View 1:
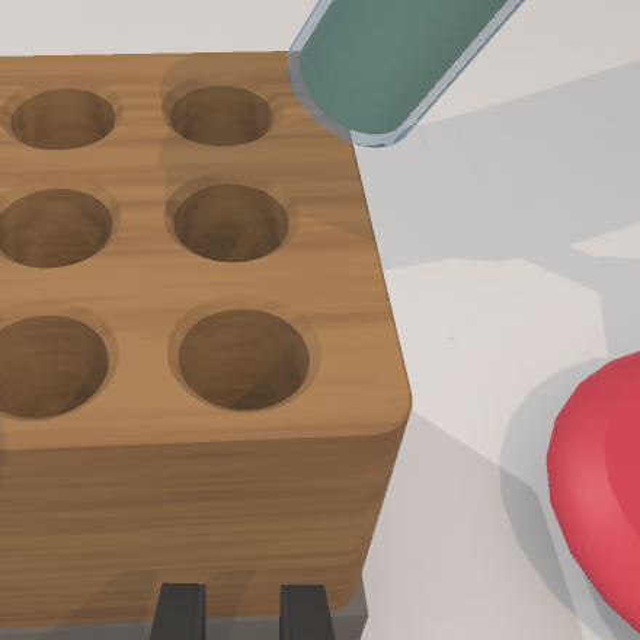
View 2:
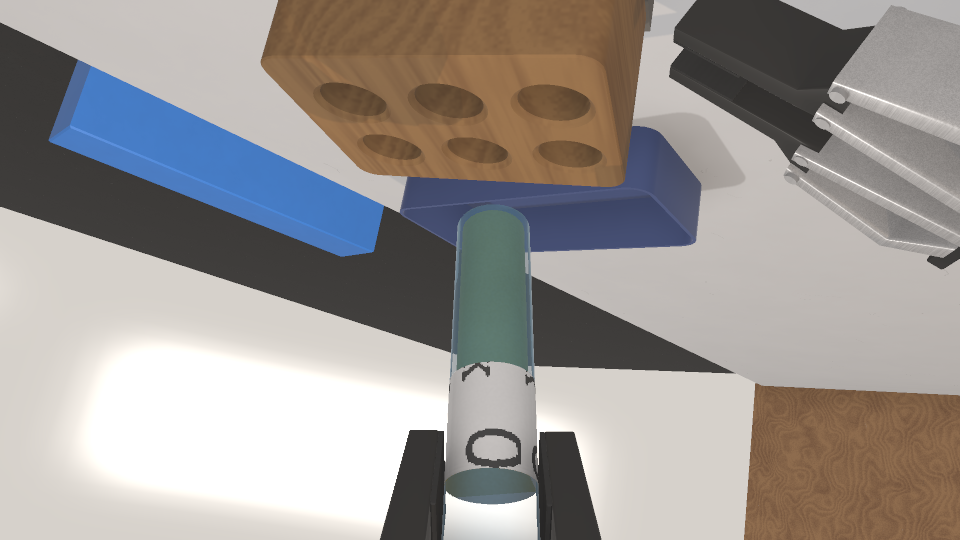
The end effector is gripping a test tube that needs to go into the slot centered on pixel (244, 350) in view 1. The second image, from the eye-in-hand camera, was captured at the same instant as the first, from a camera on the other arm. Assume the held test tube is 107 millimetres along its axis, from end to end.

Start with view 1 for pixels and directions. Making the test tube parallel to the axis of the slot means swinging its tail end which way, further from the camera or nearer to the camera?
Further

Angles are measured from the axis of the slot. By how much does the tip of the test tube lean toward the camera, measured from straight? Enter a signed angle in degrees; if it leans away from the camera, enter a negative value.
-11°
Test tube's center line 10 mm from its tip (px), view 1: [385, 41]
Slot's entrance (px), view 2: [552, 107]
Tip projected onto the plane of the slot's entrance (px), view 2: [519, 83]
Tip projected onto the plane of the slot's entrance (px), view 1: [317, 314]

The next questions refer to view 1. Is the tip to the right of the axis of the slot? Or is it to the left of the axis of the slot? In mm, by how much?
Right, 13 mm

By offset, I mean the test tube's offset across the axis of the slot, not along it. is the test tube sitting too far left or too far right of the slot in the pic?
too far right
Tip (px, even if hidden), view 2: [493, 227]

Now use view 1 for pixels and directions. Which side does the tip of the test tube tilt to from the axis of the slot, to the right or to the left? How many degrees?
Left, 22 degrees
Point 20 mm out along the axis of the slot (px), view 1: [248, 271]
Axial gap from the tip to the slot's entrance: 48 mm
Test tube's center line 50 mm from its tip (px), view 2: [492, 373]
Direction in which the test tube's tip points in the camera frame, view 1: [-0.37, 0.38, 0.85]

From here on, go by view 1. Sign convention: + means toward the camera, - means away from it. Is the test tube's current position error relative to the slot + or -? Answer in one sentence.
The error is -.

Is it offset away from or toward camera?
Away
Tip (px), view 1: [349, 90]
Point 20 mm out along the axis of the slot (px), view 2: [543, 163]
